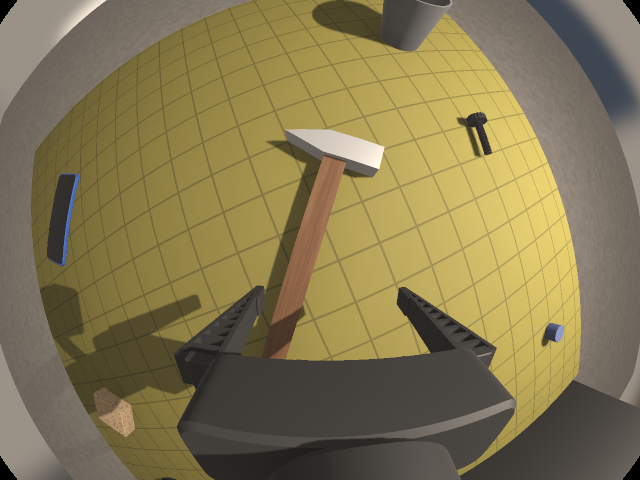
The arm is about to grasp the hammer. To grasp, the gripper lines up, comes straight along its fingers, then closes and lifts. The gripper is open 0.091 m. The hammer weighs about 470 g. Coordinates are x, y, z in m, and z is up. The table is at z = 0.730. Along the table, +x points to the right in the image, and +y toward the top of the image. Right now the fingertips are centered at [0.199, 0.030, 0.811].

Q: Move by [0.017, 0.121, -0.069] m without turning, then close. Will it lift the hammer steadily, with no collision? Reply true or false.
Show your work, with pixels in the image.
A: Open fingertips: [298, 161] and [387, 165]
Their height above the table: 0.012 m
Way in: clear.
The fingers overlap it by 0.016 m from their tips.
Width at the pads: 0.060 m
Once gripped, the pads press on it about 15° from head-on.
Weight: about 470 g
Center of mass: [336, 165]
The pads can hold that.
Answer: true

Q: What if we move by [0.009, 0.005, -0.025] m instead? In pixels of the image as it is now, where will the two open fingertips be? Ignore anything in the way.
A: [282, 283] and [397, 284]
